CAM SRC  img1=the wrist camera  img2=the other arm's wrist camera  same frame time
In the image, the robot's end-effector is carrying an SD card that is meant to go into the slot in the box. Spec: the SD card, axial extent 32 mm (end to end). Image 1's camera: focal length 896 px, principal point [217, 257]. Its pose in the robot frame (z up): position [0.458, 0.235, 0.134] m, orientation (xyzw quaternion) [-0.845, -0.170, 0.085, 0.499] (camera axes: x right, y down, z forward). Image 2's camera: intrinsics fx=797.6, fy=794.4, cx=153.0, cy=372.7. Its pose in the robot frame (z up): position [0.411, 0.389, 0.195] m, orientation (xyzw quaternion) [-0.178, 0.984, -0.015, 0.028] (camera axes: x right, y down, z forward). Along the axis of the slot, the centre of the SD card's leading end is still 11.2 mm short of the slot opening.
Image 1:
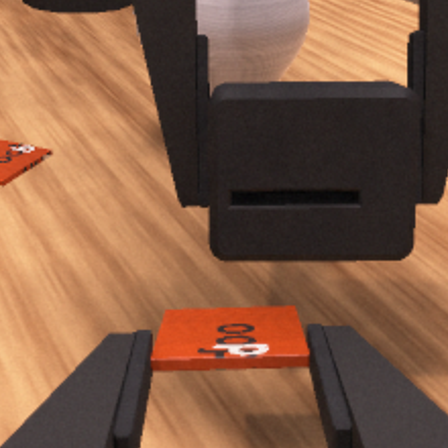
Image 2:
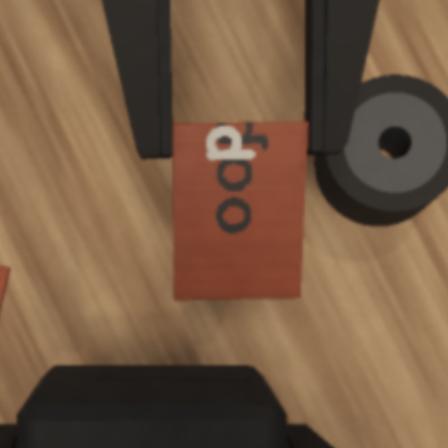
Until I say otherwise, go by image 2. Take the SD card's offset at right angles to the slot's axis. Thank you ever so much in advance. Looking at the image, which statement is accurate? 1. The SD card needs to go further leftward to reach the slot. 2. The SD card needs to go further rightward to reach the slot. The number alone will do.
1
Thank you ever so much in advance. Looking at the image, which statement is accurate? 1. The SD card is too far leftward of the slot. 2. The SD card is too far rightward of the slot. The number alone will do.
2
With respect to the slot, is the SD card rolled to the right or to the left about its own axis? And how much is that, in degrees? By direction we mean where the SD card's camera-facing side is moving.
1 degree right
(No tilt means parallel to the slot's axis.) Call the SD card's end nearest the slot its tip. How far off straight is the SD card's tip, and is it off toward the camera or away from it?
5°, away from the camera
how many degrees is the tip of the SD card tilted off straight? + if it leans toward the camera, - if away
-5°
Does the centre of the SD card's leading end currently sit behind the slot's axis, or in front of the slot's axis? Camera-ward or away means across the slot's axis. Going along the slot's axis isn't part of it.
Behind
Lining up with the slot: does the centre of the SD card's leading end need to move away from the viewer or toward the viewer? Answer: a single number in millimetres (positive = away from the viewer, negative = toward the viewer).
-20
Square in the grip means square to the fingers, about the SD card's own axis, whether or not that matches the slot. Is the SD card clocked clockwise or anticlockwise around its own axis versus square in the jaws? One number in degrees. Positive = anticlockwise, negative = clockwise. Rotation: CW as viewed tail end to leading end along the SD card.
0
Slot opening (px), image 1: [295, 198]
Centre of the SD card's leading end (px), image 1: [230, 312]
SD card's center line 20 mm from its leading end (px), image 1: [230, 341]
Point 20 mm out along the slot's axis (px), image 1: [301, 220]
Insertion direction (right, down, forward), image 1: [0.03, -0.26, 0.97]
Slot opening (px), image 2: [172, 377]
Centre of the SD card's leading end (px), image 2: [236, 298]
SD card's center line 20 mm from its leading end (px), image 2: [238, 191]
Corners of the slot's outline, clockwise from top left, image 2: [100, 376], [245, 376], [246, 379], [99, 379]
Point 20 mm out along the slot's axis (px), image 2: [173, 259]
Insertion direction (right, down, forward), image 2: [0.00, 0.98, 0.21]
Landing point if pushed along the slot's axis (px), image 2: [235, 356]
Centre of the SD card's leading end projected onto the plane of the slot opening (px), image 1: [231, 294]
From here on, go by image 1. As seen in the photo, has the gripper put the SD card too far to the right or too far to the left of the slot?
It has put it too far to the left.
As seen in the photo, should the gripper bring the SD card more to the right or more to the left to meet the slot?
It should bring it more to the right.
